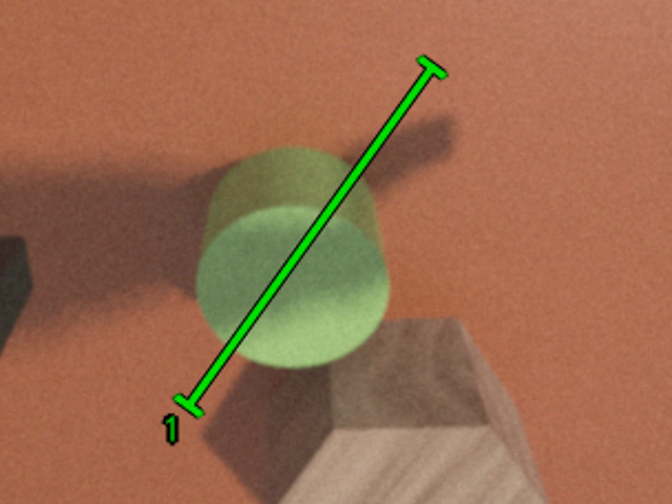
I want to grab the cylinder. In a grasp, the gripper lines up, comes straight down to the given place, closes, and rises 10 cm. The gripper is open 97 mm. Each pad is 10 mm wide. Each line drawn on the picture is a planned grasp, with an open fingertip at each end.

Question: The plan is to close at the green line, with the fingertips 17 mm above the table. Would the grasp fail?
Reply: No
